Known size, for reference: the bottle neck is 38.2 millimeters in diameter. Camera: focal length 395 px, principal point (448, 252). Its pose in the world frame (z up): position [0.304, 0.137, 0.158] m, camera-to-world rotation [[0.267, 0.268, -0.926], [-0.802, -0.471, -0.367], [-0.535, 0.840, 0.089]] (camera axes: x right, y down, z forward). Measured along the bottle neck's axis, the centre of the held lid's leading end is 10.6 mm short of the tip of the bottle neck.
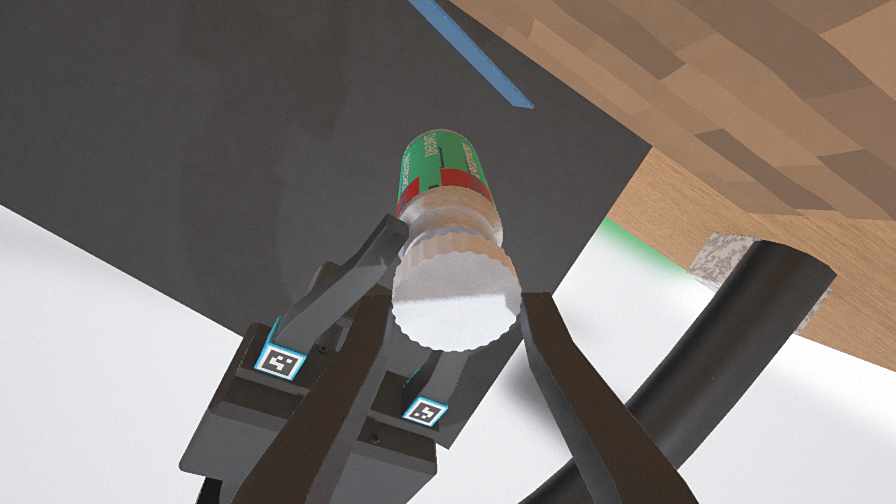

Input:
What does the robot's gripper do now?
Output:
It's lined up and straight, so slide it straight on.

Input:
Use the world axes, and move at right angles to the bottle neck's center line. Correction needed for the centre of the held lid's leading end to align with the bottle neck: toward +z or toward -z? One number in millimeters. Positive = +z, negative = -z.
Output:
+0.4

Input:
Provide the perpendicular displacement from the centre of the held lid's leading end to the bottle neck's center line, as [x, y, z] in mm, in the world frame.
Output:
[-0.1, -0.3, 0.4]

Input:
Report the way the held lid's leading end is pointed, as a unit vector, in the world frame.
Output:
[-0.94, 0.00, -0.35]
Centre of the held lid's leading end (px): (454, 284)
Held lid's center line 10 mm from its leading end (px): (457, 302)
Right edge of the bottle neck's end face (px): (500, 262)
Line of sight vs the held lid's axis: 38.1°
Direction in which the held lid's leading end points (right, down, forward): [-0.06, -0.55, 0.84]
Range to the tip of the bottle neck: 15.1 cm
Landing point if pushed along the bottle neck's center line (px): (452, 267)
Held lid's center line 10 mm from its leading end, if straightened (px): (457, 302)
